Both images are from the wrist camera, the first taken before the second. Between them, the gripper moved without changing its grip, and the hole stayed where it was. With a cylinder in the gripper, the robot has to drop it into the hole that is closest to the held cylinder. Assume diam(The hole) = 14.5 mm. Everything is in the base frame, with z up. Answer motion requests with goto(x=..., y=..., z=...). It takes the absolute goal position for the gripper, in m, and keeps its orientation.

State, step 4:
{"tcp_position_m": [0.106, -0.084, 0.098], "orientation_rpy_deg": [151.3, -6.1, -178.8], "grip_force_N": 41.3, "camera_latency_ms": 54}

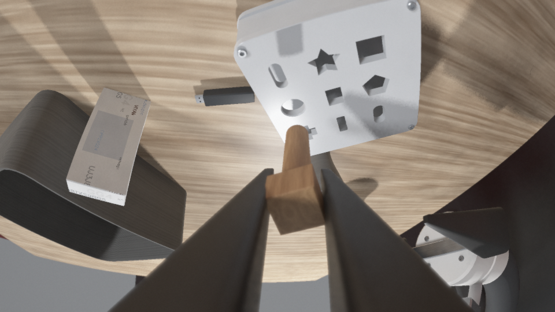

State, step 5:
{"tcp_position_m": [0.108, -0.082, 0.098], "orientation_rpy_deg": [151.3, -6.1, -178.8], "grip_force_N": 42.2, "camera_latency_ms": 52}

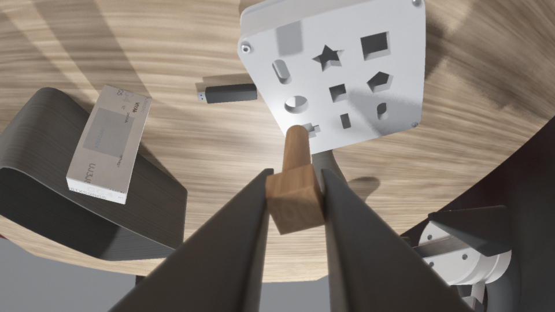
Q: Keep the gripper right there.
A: goto(x=0.108, y=-0.082, z=0.098)

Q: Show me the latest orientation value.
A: [151.3, -6.1, -178.8]

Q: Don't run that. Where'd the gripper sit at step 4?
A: [0.106, -0.084, 0.098]

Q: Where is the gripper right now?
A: [0.108, -0.082, 0.098]

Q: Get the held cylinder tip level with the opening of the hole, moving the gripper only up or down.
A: goto(x=0.108, y=-0.082, z=0.072)
